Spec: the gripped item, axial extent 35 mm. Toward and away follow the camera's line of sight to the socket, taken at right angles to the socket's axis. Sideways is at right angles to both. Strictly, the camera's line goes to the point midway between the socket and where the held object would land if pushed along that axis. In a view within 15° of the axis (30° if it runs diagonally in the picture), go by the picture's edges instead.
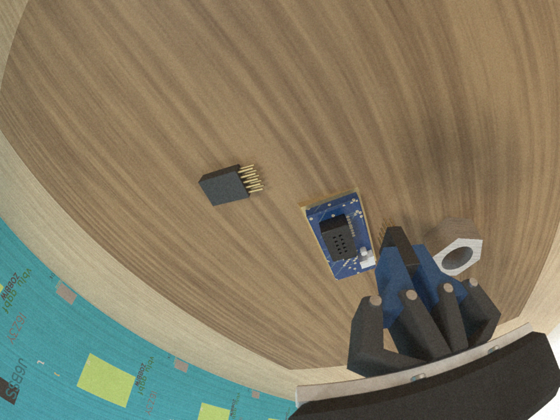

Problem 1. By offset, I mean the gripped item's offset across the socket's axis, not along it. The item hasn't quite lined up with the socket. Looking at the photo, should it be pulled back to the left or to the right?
It should be pulled back to the left.
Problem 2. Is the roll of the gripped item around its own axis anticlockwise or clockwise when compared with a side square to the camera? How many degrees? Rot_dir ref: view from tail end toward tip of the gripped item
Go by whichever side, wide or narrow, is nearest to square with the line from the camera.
Clockwise, 33.1°
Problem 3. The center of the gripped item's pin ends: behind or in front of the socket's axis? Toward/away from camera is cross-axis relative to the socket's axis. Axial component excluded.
In front
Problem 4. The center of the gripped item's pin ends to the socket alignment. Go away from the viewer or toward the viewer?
Away
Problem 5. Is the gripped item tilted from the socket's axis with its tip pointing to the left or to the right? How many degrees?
0.0°
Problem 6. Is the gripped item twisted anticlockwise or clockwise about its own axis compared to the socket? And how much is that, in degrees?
Clockwise, 22.4°
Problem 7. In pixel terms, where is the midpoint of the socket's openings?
(340, 244)
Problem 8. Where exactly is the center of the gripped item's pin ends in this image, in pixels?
(384, 228)
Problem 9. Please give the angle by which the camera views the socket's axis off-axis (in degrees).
47.2°
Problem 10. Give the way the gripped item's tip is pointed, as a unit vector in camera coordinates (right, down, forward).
[0.00, -0.60, 0.80]
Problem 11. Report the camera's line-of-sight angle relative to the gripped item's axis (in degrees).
47.3°
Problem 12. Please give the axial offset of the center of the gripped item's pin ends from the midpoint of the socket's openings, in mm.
2.3 mm
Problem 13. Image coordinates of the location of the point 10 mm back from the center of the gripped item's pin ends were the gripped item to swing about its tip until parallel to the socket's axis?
(390, 240)
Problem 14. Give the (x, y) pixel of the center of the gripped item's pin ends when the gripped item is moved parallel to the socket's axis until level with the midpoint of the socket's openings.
(382, 225)
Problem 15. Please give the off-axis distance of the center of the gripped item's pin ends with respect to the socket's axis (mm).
26.6 mm
